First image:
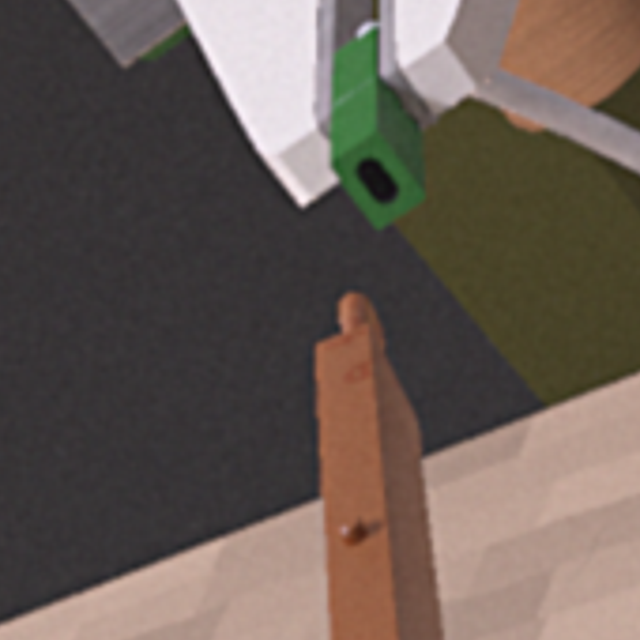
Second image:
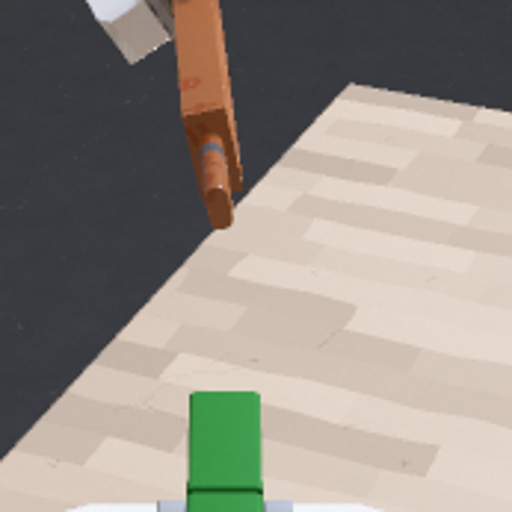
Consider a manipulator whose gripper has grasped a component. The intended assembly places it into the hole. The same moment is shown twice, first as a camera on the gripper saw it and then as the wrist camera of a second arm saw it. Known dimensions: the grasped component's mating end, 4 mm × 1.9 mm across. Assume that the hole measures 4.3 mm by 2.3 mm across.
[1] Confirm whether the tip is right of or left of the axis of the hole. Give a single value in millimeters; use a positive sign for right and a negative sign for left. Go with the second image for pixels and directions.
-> 0
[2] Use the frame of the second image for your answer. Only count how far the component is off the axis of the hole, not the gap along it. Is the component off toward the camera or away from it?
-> toward
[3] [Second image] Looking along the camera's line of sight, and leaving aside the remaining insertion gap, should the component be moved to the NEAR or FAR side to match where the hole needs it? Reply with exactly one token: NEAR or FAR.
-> FAR
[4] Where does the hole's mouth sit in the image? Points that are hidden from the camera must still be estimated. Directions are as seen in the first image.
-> (377, 181)
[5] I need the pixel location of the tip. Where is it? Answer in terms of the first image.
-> (361, 318)
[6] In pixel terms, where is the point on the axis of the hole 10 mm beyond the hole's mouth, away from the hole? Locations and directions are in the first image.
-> (377, 235)
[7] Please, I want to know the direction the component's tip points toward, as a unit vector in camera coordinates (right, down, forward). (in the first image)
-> [-0.03, -0.54, 0.84]
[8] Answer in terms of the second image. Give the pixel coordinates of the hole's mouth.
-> (224, 433)
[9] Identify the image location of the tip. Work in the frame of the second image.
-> (219, 209)
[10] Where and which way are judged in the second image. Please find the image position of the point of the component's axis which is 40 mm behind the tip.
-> (198, 17)
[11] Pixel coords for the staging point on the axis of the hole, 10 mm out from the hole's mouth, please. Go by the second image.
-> (224, 356)
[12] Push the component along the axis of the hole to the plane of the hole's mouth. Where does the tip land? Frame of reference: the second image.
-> (217, 402)
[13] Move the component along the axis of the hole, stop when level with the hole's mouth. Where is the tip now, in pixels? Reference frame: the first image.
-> (363, 152)
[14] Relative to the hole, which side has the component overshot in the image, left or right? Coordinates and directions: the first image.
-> Left
